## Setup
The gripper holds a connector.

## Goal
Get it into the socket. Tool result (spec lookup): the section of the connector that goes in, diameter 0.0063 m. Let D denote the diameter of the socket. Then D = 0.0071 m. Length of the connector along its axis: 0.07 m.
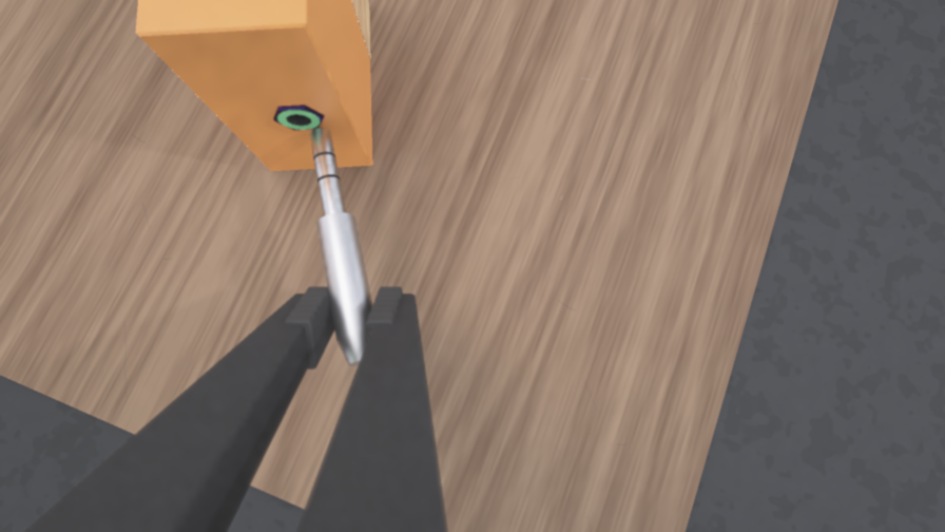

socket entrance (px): (298, 120)
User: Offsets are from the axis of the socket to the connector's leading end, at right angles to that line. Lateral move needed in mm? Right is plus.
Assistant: -5.8 mm
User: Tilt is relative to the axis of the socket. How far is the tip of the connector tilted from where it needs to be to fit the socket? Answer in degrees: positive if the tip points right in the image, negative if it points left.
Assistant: -8°
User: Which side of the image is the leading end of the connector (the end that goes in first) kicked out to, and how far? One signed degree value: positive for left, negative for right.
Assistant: 8°
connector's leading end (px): (319, 131)
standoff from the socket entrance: 0.8 mm
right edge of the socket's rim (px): (311, 121)
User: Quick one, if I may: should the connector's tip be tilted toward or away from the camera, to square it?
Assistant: Toward
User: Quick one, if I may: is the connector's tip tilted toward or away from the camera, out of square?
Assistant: Away
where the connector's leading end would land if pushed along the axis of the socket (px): (319, 129)
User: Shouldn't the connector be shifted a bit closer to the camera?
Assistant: Yes
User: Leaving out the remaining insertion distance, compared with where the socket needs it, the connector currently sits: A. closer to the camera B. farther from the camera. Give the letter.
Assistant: B
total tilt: 12°
